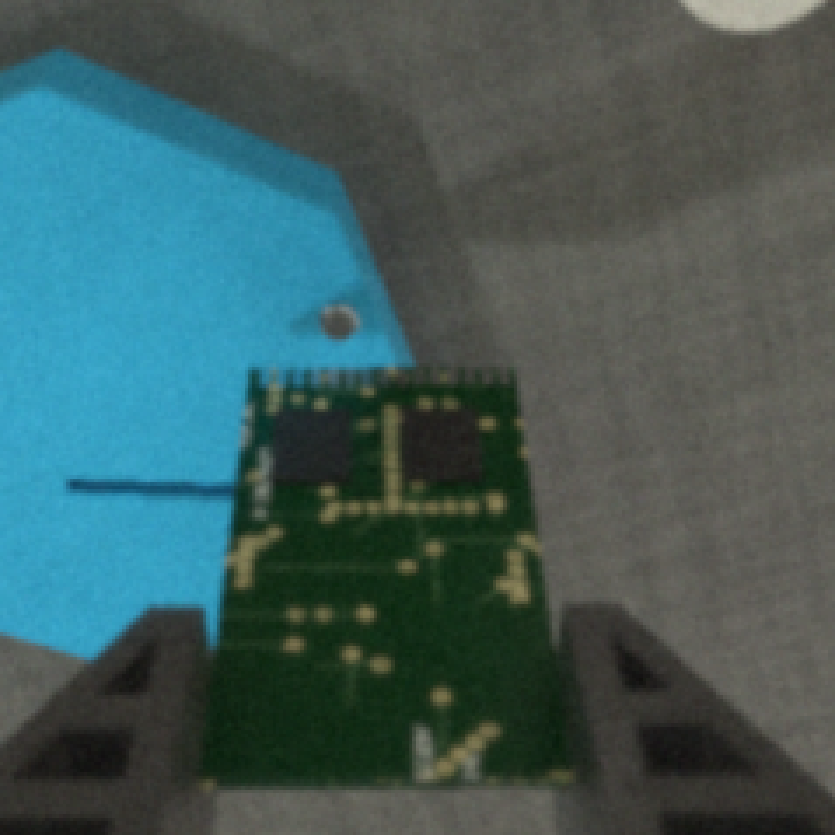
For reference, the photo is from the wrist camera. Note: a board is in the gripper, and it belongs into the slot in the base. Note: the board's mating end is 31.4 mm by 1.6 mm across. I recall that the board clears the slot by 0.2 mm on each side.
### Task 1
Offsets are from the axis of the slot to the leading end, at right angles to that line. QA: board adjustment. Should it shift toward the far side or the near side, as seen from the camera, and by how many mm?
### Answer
Far side, 25.2 mm
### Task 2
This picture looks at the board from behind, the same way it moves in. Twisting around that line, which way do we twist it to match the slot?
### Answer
Clockwise.
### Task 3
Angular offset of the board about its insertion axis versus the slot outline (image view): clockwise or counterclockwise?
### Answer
counterclockwise
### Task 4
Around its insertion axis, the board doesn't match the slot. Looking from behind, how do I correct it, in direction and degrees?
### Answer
Clockwise by 2.8°
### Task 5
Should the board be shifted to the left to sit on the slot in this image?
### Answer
Yes
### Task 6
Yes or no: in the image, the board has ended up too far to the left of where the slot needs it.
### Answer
No
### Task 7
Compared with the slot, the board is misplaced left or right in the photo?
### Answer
Right
